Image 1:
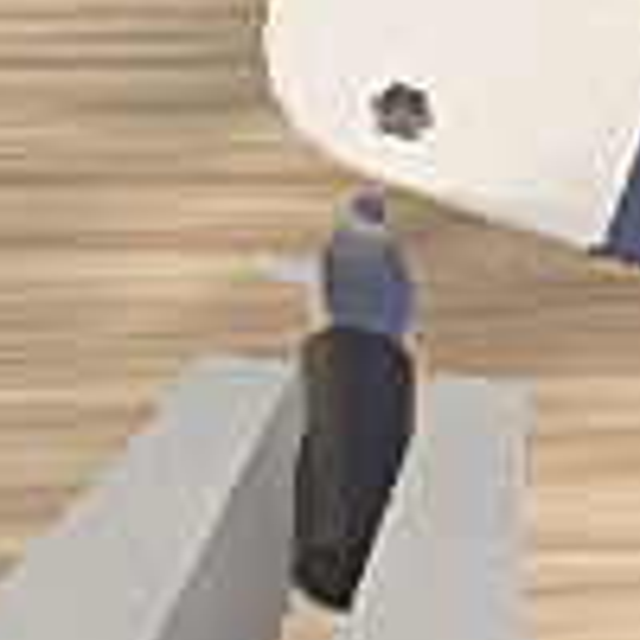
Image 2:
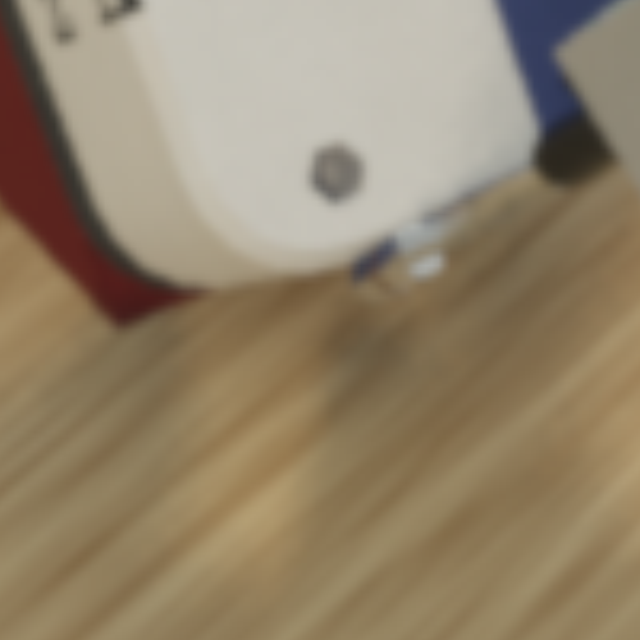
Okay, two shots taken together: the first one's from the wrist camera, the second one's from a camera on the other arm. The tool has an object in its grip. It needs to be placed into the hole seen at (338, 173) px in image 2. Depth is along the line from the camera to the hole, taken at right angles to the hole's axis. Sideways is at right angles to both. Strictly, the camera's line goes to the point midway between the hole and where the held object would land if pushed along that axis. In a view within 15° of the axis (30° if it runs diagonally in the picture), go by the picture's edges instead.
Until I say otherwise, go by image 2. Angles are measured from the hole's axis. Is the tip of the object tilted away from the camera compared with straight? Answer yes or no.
no

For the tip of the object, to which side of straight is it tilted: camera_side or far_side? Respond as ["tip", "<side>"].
["tip", "camera_side"]

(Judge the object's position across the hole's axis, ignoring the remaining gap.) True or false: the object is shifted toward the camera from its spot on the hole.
False

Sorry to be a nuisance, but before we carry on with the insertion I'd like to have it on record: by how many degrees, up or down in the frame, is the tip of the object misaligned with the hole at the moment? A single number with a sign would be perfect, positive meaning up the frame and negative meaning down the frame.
-12°

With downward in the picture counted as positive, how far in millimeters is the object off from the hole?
+9.9 mm

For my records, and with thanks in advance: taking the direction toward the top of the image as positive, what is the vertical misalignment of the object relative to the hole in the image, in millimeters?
-9.9 mm
